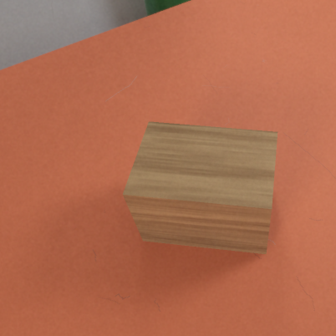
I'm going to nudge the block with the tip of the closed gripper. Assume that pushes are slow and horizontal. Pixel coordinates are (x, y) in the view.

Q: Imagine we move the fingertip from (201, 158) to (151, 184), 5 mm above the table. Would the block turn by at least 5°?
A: Yes.

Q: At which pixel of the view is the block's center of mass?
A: (207, 188)

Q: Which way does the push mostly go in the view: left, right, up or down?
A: left
